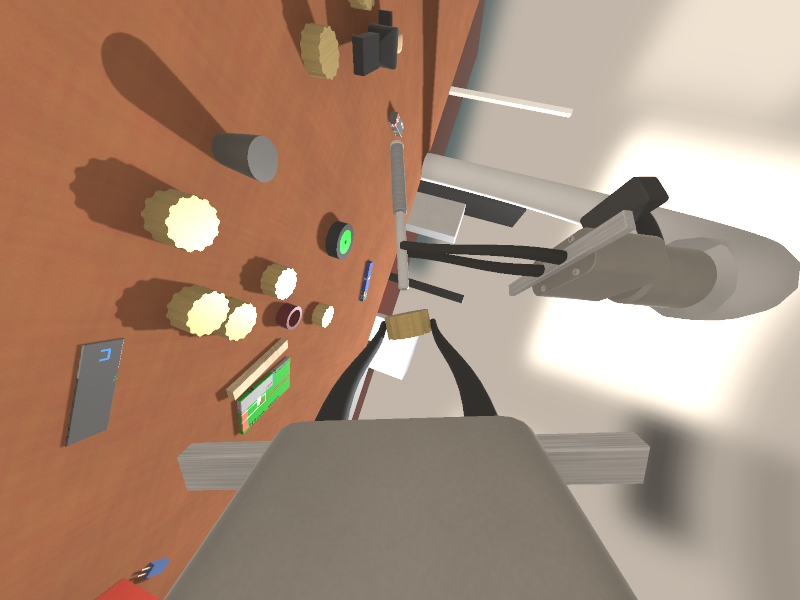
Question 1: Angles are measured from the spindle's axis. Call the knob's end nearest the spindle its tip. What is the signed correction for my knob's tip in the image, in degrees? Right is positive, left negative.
8°
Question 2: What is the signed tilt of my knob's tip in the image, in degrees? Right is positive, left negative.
-8°
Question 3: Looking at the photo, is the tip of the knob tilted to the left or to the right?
To the left.
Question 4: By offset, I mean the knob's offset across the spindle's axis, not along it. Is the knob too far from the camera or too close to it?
Too far from the camera, by 9.0 mm.
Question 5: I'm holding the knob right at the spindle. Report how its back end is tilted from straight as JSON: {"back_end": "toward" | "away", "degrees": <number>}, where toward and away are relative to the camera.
{"back_end": "away", "degrees": 18}
